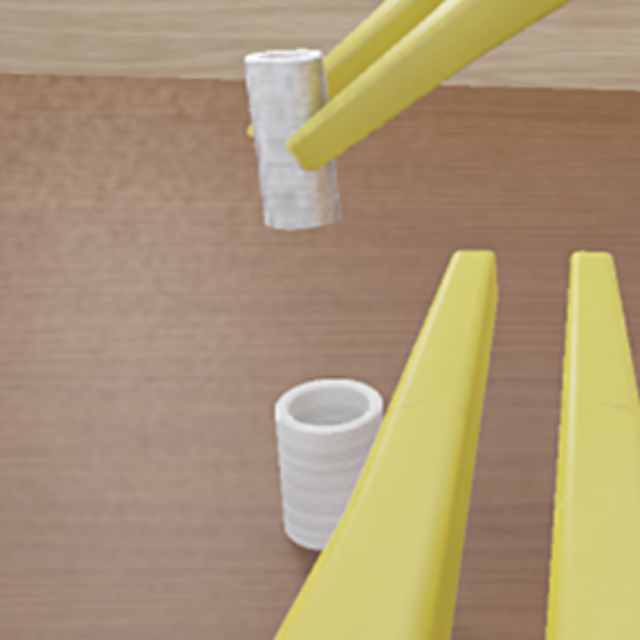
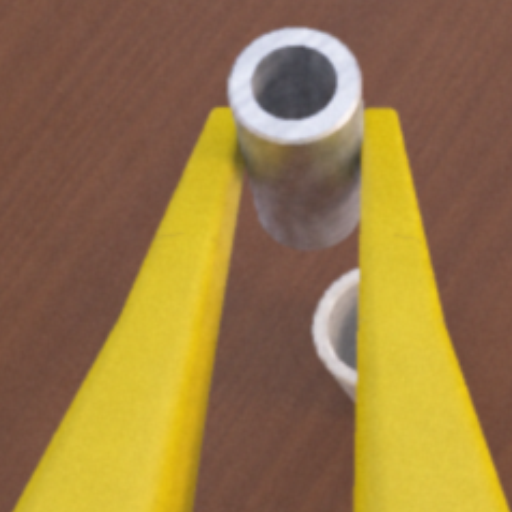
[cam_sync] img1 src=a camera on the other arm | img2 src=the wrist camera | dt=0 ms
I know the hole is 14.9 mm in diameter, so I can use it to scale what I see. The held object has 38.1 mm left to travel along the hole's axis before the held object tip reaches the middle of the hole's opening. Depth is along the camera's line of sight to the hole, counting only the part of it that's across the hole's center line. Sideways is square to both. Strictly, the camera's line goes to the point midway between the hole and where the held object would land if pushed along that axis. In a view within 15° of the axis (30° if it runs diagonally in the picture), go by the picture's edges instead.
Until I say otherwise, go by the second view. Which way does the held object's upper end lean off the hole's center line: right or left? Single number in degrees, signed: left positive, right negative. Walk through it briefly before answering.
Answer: Bottom at (309, 200)
20 mm back along its center line: (298, 119)
If it were straight, that would be at (268, 119)
The difference has a component of 27.3 px right
At about 10.18 px/mm, that's 27.3 / 10.18 = 2.7 mm
Its upper end leans asin(2.7 / 20) = 8° that way, so its bottom points left
Answer: -8

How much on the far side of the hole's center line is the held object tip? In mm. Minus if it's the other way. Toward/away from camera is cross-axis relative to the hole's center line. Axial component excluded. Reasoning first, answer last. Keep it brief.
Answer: The second view: bottom at (309, 200), hole at (376, 325)
The first view: bottom at (303, 219), hole at (329, 404)
Let g be the gap along the axis, d the offset away from the second view's camera, and s the offset to the right in the second view
s ≈ -0.2 mm
In the second view it looks 16.2 mm out along the axis: 0.32 g + 0.95 d = 16.2
In the first view it looks 31.4 mm out along the axis: 0.87 g - 0.38 d + 0.32 s = 31.4
Solving: g = 38.0 mm, d = 4.2 mm
Answer: 4.2

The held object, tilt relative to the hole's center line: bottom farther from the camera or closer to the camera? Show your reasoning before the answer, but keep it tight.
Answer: If it were straight, the held object would be seen about 27° from end-on
It's seen about 23° from end-on
Its upper end leans 27 - 23 = 4° closer to the camera, so its bottom points farther from the camera
Answer: Farther
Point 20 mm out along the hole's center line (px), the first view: (323, 306)
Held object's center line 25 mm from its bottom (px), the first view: (285, 70)
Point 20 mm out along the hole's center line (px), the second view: (353, 280)
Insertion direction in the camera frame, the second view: [0.14, 0.44, 0.89]
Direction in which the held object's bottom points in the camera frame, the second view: [-0.01, 0.44, 0.90]
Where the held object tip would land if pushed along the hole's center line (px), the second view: (362, 302)
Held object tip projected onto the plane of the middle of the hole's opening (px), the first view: (315, 414)

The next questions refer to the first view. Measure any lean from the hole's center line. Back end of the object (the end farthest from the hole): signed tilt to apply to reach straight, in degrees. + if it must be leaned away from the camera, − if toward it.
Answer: -8°

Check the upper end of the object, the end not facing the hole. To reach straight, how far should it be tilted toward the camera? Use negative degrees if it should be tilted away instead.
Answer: 8°
